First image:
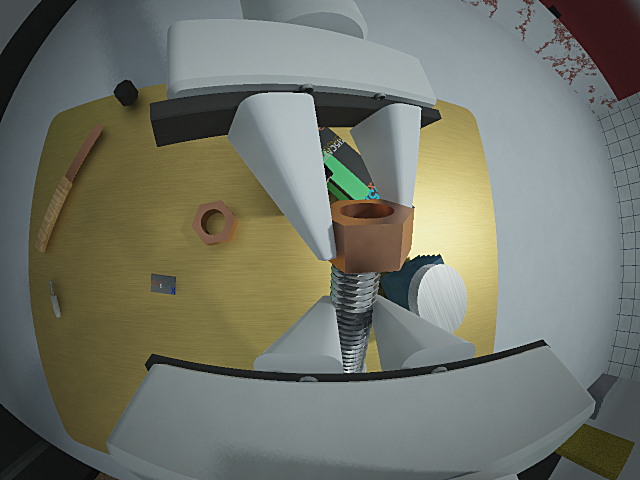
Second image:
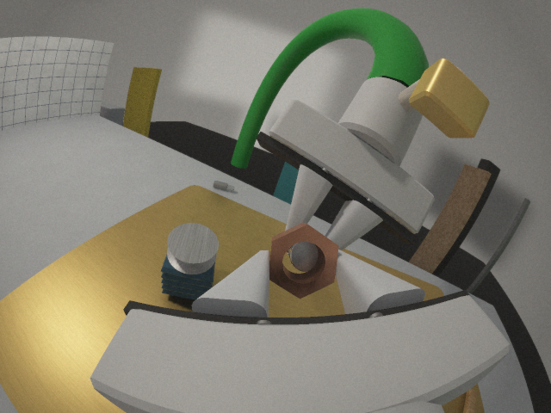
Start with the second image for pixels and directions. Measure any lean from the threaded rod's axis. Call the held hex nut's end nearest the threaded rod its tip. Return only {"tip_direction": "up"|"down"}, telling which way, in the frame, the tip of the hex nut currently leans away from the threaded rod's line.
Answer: {"tip_direction": "up"}
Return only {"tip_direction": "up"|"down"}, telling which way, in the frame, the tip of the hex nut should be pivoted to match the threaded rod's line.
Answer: {"tip_direction": "down"}
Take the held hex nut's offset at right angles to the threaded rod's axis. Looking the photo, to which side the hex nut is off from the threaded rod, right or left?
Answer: Left
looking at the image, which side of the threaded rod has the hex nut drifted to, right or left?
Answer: left
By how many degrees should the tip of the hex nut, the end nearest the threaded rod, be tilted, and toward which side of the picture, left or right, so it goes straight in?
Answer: 1.7° to the right
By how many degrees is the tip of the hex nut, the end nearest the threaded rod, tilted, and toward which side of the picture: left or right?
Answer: 1.7° to the left
